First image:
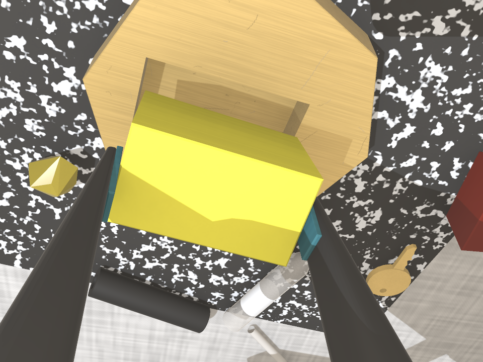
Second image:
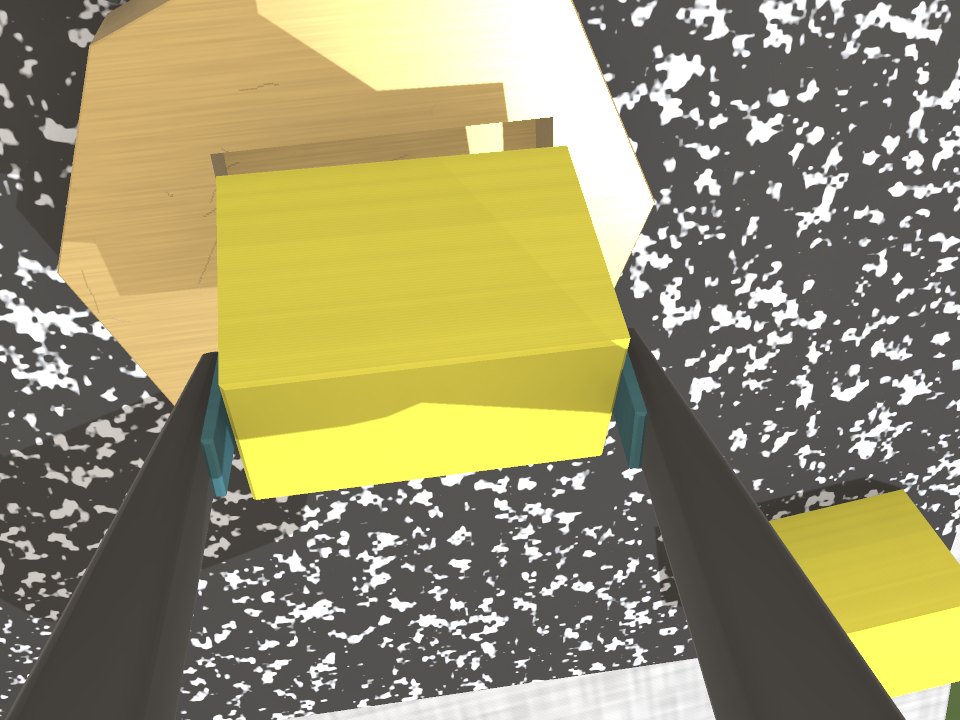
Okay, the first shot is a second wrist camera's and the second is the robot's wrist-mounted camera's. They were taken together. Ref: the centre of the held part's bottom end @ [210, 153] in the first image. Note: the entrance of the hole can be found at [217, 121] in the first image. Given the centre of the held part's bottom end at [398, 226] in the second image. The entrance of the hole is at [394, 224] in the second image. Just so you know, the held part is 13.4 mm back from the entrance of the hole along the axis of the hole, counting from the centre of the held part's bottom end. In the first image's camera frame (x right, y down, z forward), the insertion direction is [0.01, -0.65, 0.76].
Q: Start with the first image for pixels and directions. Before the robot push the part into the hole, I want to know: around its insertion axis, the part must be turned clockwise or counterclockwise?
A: Counterclockwise
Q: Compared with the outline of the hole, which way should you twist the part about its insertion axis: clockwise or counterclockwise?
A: Twist it counterclockwise.
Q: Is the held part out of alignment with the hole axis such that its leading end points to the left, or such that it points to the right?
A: left
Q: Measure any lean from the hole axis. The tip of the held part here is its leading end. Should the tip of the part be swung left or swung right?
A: It should be swung right.
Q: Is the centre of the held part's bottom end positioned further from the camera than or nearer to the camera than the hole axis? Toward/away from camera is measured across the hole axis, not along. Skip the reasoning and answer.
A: further
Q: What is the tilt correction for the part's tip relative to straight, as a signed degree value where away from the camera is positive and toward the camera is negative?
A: -18.2°
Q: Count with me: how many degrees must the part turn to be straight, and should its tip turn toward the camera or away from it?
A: 18.2 degrees, toward the camera.
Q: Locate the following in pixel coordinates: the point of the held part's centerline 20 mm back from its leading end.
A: [212, 172]
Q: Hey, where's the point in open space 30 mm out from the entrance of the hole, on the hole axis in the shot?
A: [213, 168]
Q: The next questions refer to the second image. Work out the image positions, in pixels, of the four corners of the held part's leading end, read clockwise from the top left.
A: [220, 176], [562, 146], [547, 267], [249, 298]
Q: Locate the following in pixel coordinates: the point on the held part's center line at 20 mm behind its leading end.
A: [412, 309]
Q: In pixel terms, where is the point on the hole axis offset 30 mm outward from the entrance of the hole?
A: [409, 301]
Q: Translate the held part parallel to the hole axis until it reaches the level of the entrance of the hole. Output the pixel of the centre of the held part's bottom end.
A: [392, 195]
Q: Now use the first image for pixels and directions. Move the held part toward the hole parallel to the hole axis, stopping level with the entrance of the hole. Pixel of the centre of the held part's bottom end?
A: [212, 133]
